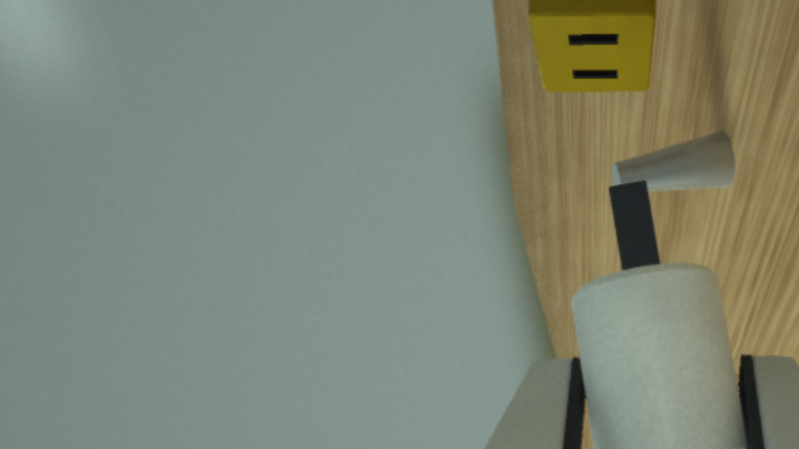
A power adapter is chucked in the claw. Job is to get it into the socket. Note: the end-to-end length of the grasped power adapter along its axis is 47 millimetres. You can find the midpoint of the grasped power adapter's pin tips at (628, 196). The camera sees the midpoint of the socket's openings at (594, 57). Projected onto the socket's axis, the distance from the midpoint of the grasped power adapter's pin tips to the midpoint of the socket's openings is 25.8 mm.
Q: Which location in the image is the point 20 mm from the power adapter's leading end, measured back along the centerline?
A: (647, 309)
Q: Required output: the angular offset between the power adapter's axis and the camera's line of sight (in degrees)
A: 71
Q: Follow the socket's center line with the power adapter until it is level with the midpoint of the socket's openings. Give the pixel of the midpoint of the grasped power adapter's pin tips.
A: (628, 52)
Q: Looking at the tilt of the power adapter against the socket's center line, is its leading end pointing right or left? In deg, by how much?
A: 9° left
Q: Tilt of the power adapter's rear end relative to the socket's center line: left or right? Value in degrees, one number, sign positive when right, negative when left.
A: 9
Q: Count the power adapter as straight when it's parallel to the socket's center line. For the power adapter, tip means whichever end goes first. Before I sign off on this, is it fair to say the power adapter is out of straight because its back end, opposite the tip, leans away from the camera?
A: No
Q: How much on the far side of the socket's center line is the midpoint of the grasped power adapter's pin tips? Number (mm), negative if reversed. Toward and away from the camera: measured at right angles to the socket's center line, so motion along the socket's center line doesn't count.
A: -1.9
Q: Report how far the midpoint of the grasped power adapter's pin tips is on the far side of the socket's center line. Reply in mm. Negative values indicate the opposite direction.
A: -1.9
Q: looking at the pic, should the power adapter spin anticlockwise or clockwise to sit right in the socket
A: clockwise
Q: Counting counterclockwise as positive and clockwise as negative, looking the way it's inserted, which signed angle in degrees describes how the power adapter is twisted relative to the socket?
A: 3°
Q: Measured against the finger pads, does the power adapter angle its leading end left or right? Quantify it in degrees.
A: 9° left
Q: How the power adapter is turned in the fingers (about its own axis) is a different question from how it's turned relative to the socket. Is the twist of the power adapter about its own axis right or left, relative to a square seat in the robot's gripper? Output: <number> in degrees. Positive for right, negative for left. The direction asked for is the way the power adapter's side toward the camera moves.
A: 0
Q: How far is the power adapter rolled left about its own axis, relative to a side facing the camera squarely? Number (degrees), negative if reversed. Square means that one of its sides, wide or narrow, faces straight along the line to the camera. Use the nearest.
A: -1
